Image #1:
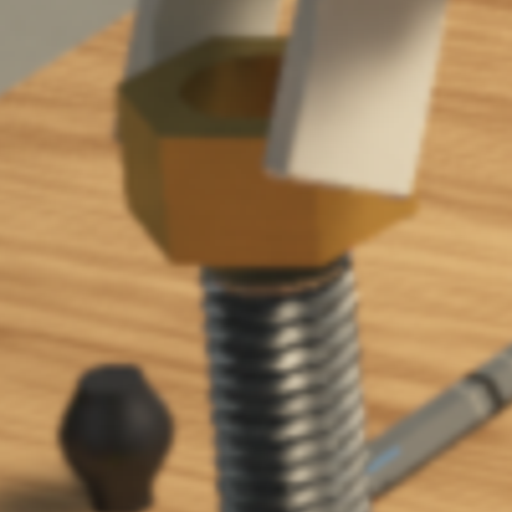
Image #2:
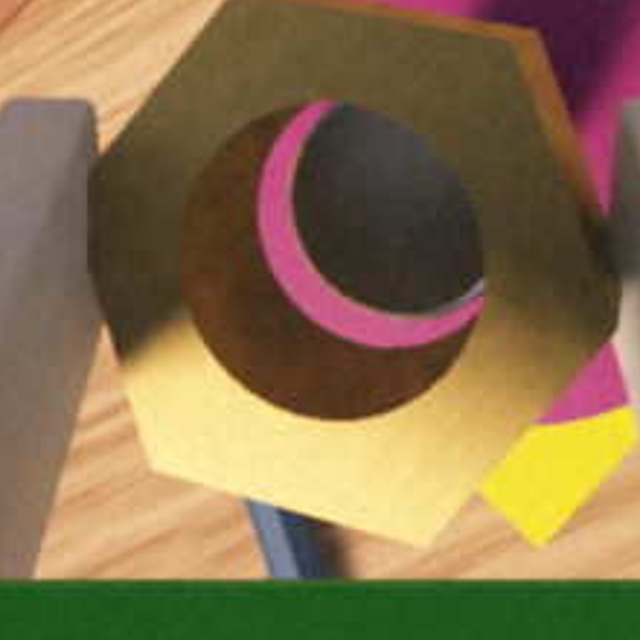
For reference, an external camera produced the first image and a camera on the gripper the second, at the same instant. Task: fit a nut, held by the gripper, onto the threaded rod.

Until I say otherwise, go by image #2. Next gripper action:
It's lined up and straight, so guide it straight on.
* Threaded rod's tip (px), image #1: (274, 251)
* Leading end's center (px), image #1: (271, 211)
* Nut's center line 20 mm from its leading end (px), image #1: (262, 88)
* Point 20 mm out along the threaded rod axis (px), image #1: (265, 129)
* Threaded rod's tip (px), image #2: (397, 202)
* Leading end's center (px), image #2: (383, 214)
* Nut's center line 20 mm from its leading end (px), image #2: (328, 260)
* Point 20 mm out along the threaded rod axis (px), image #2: (348, 242)
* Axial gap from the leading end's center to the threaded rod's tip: 7 mm
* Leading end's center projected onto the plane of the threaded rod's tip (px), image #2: (398, 202)
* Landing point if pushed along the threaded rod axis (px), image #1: (274, 251)
